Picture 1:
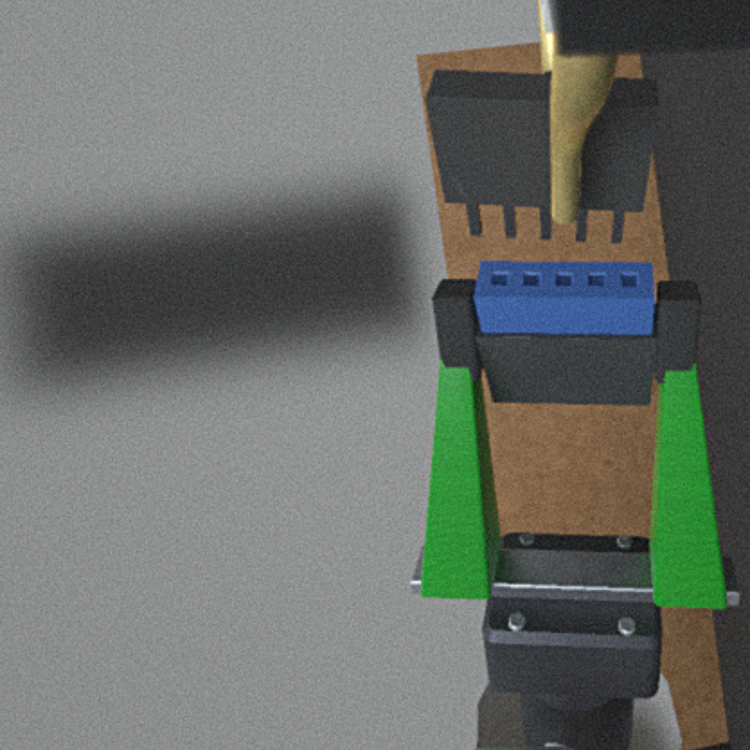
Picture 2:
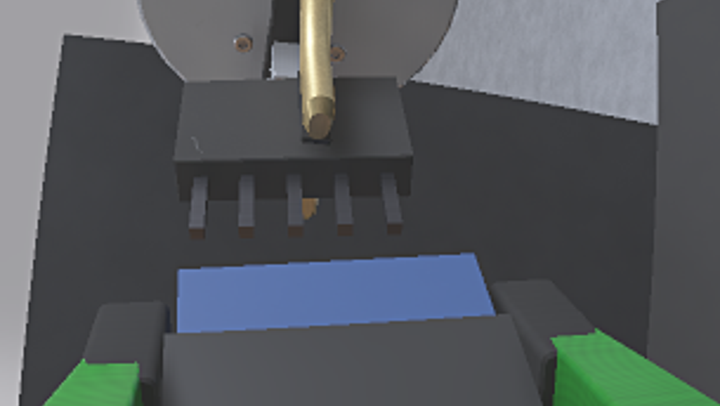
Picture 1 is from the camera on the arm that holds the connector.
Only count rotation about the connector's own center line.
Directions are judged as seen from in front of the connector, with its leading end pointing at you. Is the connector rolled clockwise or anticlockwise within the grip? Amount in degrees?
anticlockwise, 9°

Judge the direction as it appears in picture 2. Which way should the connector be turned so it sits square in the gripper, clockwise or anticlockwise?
clockwise

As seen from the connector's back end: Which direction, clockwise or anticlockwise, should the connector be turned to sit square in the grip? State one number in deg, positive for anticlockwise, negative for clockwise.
9

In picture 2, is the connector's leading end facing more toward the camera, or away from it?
toward
